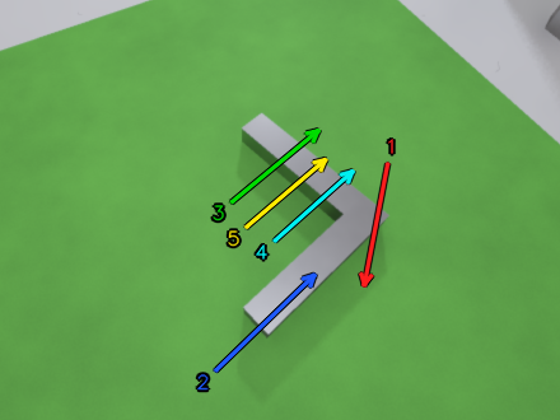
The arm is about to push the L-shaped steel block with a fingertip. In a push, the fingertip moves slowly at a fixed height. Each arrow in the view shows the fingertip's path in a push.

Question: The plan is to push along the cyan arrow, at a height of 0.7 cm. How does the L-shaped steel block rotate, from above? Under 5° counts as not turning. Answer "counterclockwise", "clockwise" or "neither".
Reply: neither
